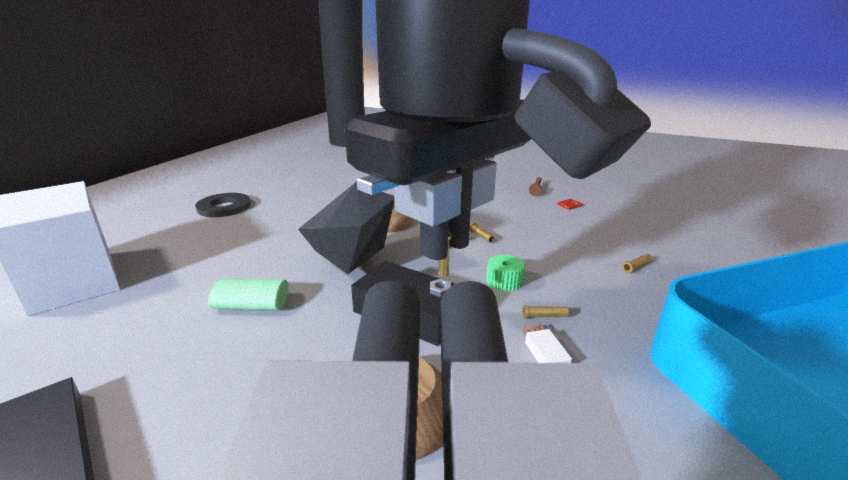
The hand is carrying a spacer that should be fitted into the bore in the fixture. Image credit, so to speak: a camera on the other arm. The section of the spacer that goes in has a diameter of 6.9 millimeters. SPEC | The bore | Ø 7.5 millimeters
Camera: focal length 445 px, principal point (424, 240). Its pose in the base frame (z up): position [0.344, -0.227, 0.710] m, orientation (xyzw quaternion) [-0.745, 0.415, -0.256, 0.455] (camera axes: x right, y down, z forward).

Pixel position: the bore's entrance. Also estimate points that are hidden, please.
(440, 284)
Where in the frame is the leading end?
(443, 274)
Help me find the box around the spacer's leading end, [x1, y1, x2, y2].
[438, 271, 448, 276]
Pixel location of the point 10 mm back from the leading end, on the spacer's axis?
(443, 260)
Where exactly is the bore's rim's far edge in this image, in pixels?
(440, 281)
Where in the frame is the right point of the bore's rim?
(446, 285)
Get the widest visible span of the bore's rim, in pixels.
11 px
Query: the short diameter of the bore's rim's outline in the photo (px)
6 px
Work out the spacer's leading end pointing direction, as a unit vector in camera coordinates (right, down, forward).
[-0.01, 0.89, 0.46]
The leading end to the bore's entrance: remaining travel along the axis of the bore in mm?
7.0 mm
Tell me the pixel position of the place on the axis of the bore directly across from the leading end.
(440, 275)
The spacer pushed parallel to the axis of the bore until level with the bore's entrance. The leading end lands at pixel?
(443, 283)
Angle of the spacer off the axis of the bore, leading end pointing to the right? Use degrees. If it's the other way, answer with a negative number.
0
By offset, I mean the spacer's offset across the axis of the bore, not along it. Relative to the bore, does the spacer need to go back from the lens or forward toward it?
Forward toward the lens, 2.2 mm.
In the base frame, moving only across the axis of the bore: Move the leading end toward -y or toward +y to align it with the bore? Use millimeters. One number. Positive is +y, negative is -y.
+0.4
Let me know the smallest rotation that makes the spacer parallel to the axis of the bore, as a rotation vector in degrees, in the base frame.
[0, 0, 0]
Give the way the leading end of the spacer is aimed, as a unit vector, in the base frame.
[0.00, 0.00, -1.00]
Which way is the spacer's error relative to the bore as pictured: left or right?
Right
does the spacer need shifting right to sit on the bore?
no
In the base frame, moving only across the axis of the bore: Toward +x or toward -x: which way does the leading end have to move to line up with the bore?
-x
